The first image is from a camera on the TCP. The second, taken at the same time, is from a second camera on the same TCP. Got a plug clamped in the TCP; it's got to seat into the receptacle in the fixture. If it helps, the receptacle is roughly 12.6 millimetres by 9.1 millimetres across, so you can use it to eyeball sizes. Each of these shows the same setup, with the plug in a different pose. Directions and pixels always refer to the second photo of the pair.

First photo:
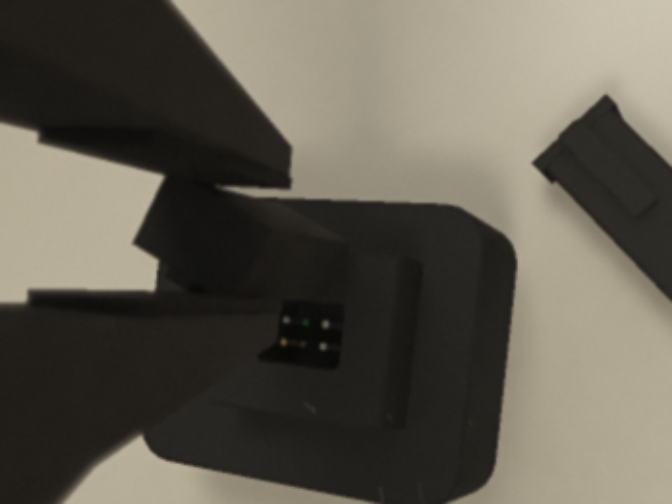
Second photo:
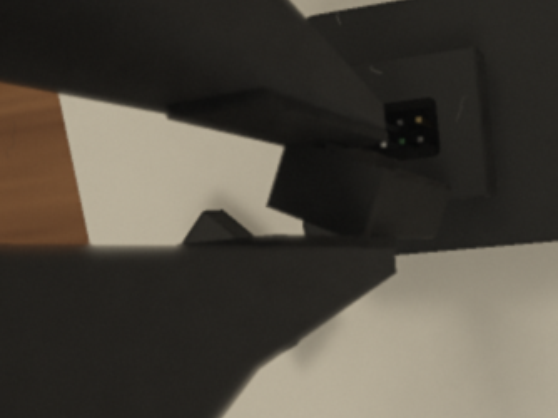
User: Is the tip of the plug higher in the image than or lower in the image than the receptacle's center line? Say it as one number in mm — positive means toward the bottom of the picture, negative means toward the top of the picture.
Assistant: 10.8

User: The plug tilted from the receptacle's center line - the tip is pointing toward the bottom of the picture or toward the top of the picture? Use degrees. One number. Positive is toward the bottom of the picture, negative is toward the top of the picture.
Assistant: 4

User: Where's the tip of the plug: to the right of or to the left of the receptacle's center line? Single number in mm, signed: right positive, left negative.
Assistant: 1.9

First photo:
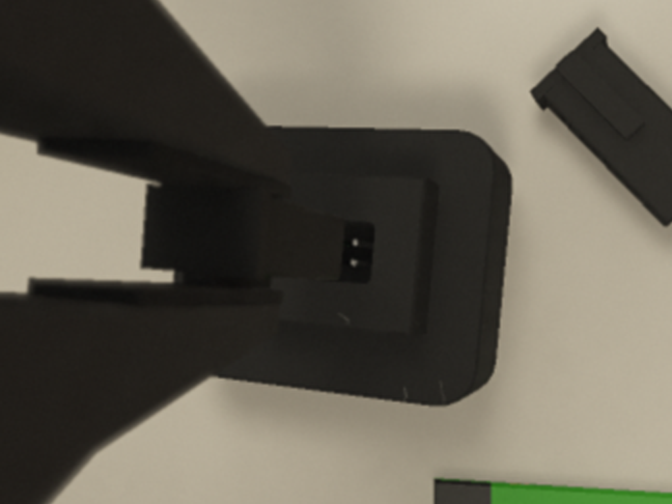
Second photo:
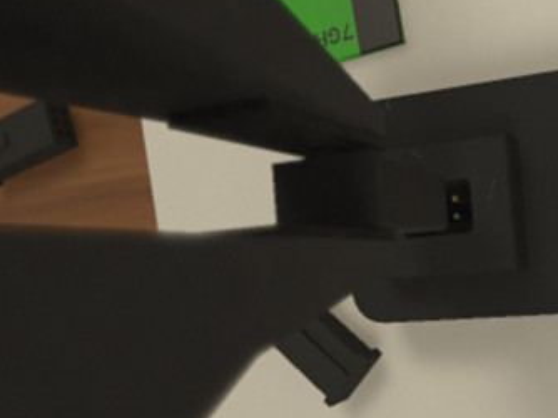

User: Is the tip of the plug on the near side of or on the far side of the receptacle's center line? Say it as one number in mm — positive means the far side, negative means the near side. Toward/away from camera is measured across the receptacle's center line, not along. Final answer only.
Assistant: 0.0

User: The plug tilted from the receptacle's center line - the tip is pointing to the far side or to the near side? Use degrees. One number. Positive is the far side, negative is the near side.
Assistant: 0

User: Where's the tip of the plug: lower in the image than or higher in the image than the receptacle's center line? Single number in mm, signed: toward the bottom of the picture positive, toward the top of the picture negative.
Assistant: 0.0

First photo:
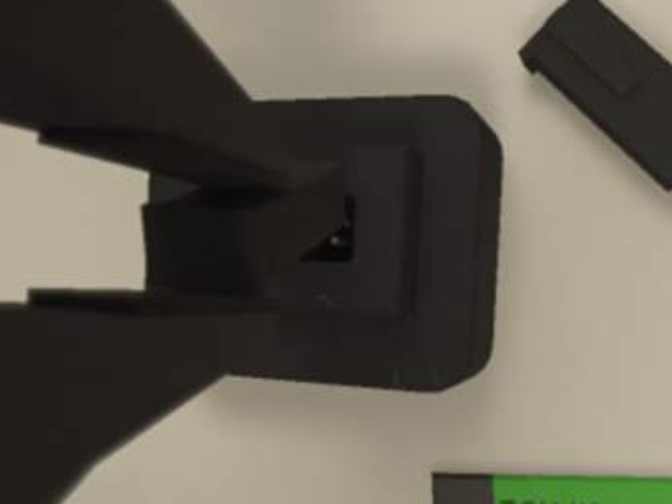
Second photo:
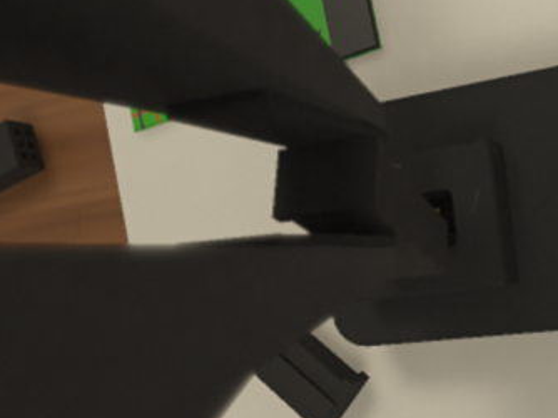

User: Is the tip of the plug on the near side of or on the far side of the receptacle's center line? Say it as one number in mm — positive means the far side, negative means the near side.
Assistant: -0.6

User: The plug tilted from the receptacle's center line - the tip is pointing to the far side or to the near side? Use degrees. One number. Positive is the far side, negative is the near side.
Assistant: -2

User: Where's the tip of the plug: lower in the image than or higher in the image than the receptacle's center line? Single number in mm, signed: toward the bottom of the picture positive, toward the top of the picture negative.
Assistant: 4.4

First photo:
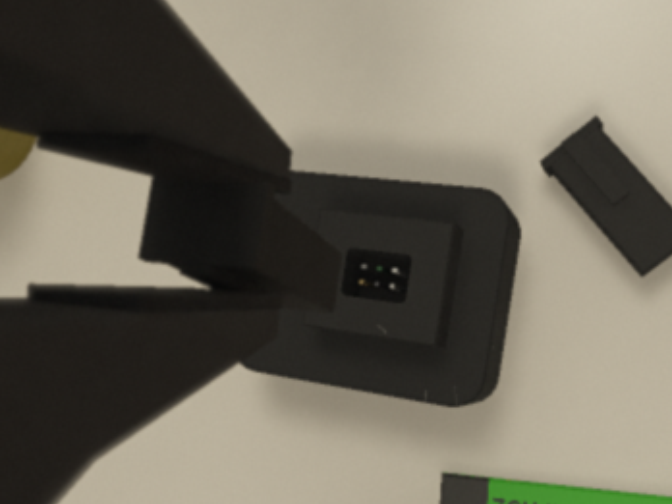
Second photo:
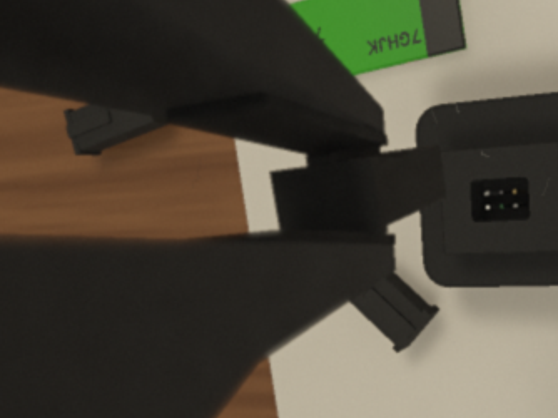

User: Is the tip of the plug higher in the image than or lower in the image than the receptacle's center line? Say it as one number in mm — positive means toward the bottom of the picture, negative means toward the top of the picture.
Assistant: -4.7

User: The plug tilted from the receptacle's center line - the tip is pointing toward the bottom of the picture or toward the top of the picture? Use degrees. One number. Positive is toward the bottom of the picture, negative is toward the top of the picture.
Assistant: -6

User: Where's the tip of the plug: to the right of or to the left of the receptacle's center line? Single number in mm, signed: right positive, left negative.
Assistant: -3.3

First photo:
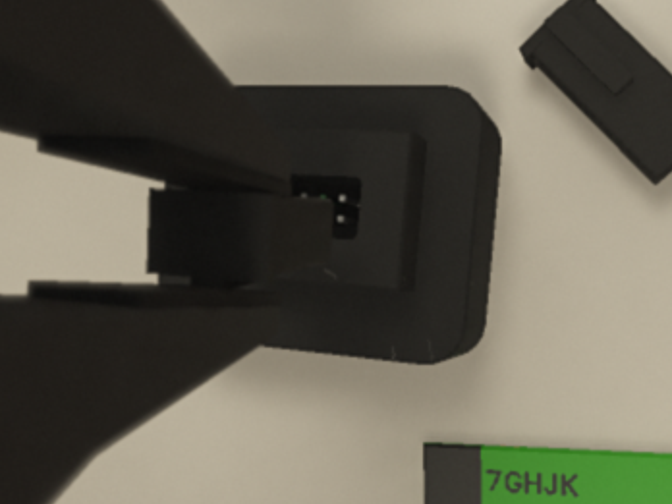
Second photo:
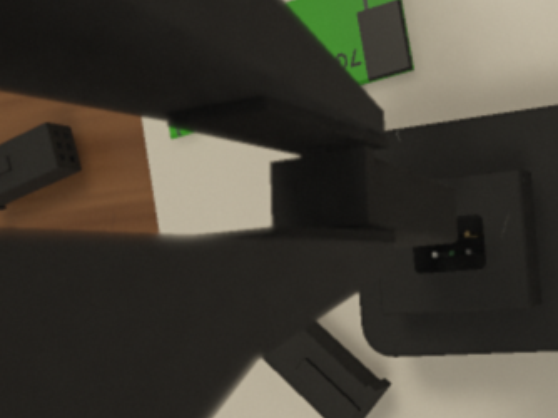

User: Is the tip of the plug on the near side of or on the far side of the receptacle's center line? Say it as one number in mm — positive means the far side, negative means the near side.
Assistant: 0.9

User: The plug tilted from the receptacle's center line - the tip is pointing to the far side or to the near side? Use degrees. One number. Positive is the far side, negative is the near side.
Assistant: -6

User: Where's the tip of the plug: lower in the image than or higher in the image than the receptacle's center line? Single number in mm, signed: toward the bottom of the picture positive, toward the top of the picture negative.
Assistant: -4.0
